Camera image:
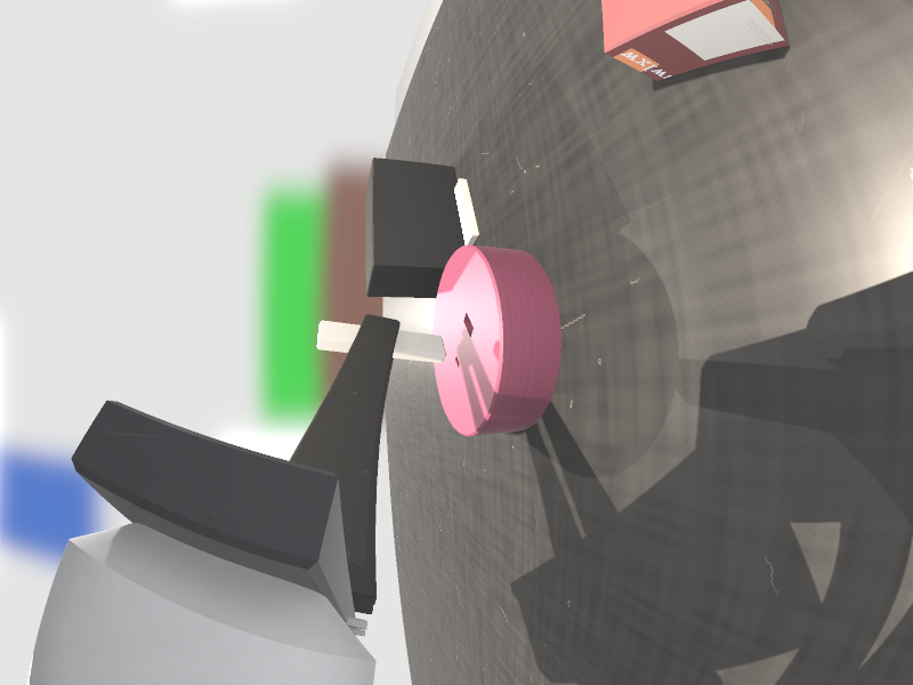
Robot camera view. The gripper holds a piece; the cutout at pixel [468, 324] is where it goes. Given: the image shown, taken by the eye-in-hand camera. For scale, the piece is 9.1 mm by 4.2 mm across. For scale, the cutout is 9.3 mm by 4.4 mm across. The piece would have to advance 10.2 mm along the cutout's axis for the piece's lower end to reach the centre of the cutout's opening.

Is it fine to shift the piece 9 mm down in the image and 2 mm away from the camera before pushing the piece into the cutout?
No. That move goes the wrong way. Swing the piece's rear end 7° down in the image and 2° away from the camera, pivoting on its tip. Roll it 3° counterclockwise, as seen from its rear end. Move the piece 9 mm up in the image and 2 mm away from the camera. Then guide it straight in.
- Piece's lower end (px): (442, 349)
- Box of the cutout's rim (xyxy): [463, 311, 473, 337]
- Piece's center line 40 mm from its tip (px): (324, 335)
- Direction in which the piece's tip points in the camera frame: [0.92, 0.12, 0.37]
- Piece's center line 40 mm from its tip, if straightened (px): (323, 350)
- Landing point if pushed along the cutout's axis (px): (470, 349)
